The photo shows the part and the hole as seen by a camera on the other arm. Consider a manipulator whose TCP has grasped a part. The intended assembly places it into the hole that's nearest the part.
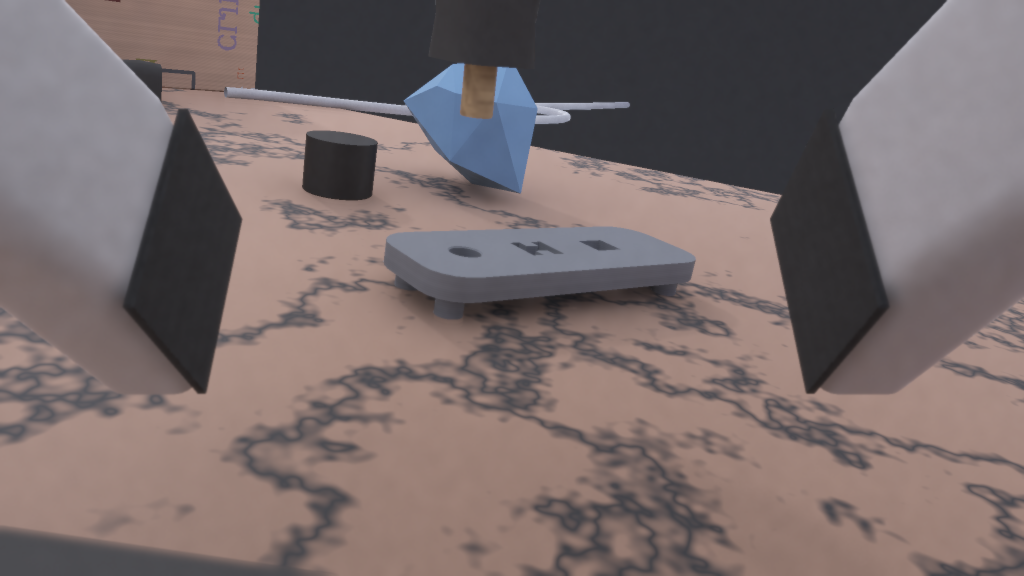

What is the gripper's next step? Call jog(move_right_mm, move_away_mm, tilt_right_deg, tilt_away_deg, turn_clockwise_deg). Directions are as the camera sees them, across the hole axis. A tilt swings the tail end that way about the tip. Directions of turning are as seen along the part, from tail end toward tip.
jog(1.6, 3.9, 3, 0, 0)
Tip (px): (476, 116)
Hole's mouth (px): (465, 251)
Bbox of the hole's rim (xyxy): [449, 246, 481, 257]
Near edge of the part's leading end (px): (475, 118)
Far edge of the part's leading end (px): (476, 114)
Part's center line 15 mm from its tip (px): (485, 18)
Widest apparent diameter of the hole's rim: 33 px
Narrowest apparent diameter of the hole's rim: 9 px
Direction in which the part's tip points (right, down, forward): [-0.11, 0.94, 0.34]
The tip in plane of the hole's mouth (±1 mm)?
No
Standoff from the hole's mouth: 24.1 mm
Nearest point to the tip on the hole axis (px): (486, 115)
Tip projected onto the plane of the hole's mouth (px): (455, 256)
